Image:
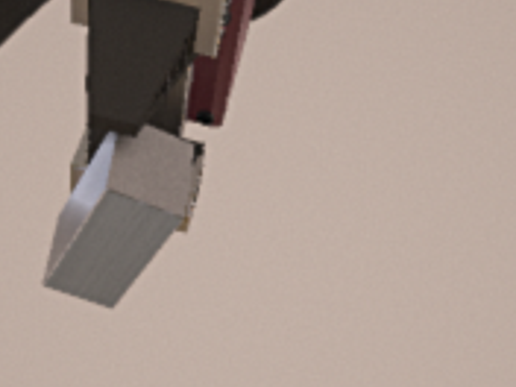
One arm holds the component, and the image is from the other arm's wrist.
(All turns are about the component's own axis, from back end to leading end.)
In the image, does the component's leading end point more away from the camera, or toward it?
Toward
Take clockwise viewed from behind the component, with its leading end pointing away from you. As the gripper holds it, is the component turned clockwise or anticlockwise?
Anticlockwise
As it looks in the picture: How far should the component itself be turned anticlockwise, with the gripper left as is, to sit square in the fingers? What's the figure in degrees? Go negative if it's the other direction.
20
